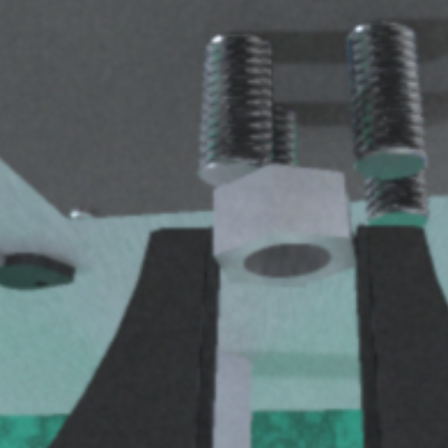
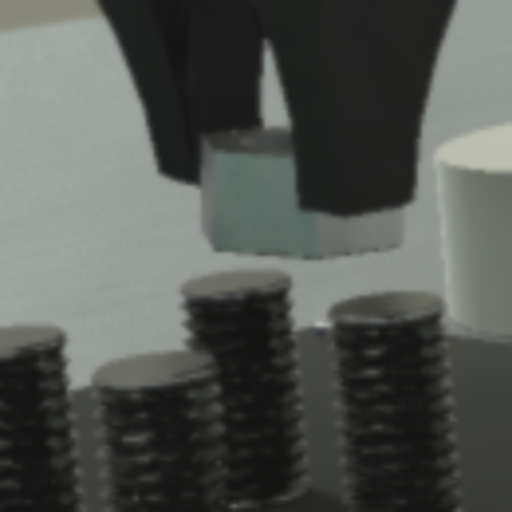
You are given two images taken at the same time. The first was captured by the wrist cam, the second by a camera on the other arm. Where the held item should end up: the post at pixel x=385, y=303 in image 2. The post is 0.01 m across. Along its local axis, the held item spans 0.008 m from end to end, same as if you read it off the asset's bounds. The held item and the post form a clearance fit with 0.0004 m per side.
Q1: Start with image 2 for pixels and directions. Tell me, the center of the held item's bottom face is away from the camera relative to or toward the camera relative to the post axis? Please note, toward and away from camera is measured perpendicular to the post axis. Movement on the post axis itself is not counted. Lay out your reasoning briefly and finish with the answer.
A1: Image 2: leading end at x=300, y=239, post at x=385, y=303
Image 1: leading end at x=283, y=194, post at x=390, y=166
Let g be the gap along the axis, d the offset away from image 2's camera, and s the offset to the right in image 2
s ≈ -6.5 mm
In image 2 it looks 6.2 mm out along the axis: 0.98 g + 0.2 d = 6.2
In image 1 it looks -13.8 mm across the axis (right is positive): -0.81 d + 0.59 s = -13.8
Solving: g = 3.8 mm, d = 12.3 mm
=> away
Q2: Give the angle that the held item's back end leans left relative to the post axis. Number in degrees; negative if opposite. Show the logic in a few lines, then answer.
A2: Leading end at x=300, y=239
10 mm back along its center line: x=303, y=124
If it were straight, that would be at x=290, y=125
The difference has a component of 13.2 px right
At about 11.86 px/mm, that's 13.2 / 11.86 = 1.1 mm
Its back end leans asin(1.1 / 10) = 6° that way, so its leading end points left
=> -6
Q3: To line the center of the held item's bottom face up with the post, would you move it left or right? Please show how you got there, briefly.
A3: Leading end at x=300, y=239, post at x=385, y=303
Gap along the axis ≈ 3.7 mm
Pushed straight on, it lands at x=304, y=282
Its miss has a component of 78.0 px left
Scale that way ≈ 12.01 px/mm
Offset = 78.0 / 12.01 = 6.5 mm
=> right
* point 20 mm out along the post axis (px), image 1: x=403, y=331
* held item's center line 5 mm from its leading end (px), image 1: x=286, y=232
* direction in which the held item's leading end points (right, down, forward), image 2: [-0.04, 0.99, 0.10]
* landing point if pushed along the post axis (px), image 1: x=283, y=166
